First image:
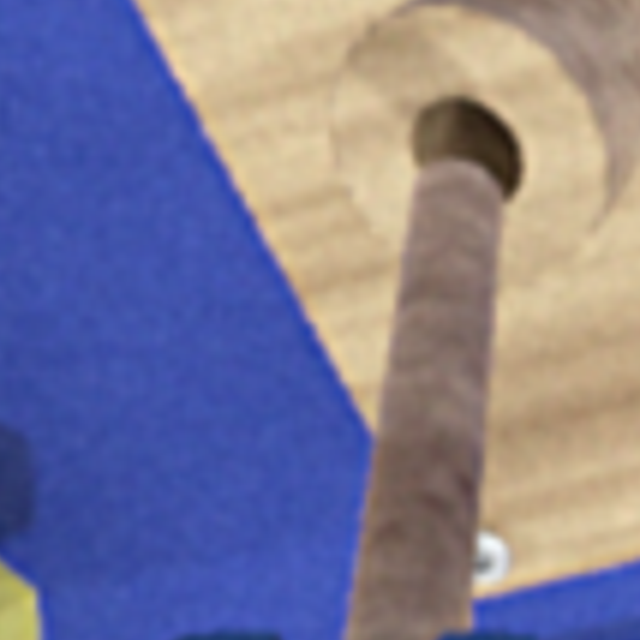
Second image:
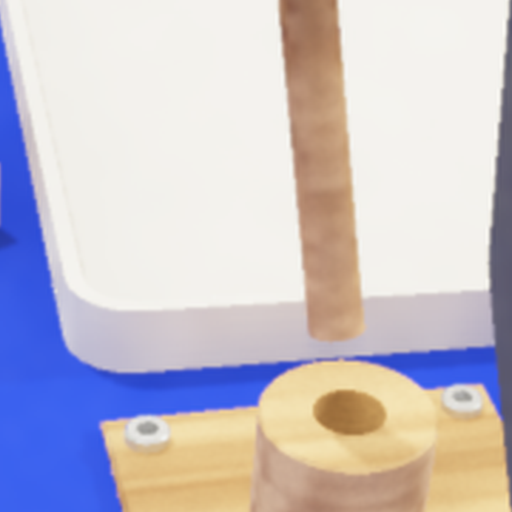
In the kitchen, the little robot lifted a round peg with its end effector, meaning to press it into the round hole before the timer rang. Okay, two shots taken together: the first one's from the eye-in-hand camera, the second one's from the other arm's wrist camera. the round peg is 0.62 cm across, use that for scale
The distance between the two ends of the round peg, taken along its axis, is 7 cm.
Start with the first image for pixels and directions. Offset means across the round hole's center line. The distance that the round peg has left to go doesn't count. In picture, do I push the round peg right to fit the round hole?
No

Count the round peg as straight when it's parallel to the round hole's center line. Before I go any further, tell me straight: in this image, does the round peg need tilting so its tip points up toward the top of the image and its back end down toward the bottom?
No

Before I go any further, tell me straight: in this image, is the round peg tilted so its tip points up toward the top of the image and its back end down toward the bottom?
Yes

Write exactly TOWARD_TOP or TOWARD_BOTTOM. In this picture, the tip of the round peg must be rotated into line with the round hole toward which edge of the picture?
TOWARD_BOTTOM

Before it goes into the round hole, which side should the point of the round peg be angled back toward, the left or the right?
It should be angled back toward the right.
